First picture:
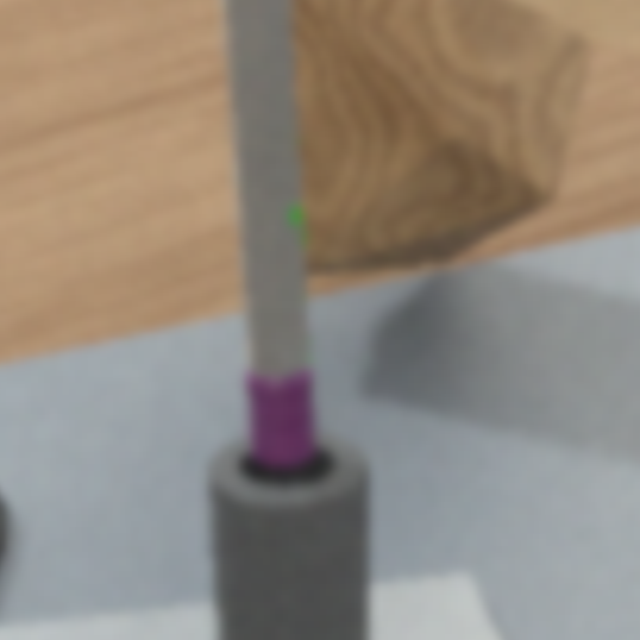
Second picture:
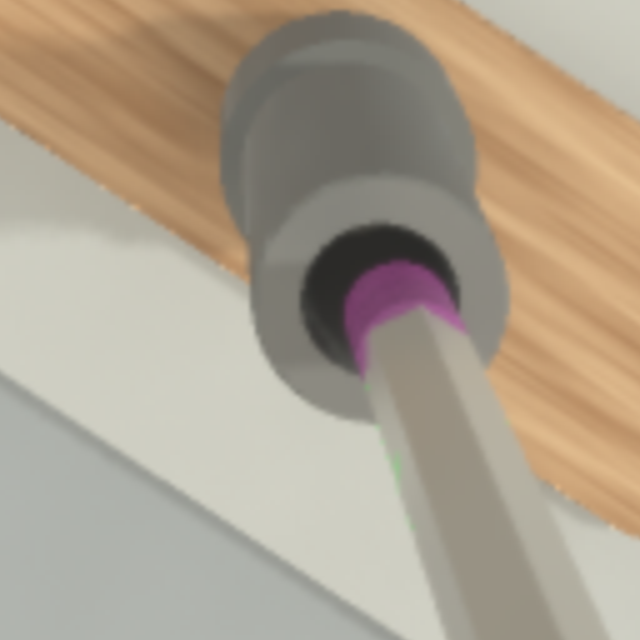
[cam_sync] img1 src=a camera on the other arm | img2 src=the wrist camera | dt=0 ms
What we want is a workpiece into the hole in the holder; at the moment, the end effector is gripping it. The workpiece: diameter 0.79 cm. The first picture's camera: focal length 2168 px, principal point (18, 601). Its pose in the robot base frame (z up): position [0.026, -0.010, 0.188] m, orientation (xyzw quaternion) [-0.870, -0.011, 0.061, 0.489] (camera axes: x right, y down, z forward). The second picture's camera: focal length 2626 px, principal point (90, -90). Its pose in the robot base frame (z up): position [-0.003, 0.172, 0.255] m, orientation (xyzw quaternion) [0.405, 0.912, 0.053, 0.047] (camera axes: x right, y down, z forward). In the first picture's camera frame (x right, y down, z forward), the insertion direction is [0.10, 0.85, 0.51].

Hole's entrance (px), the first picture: (287, 463)
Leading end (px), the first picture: (284, 456)
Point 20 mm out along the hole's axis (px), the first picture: (281, 307)
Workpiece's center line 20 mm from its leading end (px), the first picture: (274, 298)
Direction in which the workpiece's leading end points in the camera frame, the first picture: [0.12, 0.87, 0.48]
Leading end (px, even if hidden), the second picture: (397, 311)
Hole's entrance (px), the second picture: (380, 301)
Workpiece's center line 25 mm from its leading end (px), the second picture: (441, 424)
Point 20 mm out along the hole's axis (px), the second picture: (400, 386)
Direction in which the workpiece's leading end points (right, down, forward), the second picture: [0.00, -0.14, 0.99]
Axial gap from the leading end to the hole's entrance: 0.3 mm
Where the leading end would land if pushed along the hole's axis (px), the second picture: (396, 310)
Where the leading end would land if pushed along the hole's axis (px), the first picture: (284, 458)

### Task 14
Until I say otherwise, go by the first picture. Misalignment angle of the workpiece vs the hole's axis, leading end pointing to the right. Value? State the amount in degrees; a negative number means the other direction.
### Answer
+1

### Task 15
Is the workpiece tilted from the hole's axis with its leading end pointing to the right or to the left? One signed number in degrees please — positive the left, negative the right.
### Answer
-1

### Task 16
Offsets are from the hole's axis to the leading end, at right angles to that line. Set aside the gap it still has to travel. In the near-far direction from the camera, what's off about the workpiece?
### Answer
It's too far from the camera.

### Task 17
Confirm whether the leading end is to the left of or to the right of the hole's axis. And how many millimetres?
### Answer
0.3 mm left

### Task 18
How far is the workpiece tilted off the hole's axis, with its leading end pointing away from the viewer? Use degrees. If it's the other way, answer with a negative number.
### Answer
-2
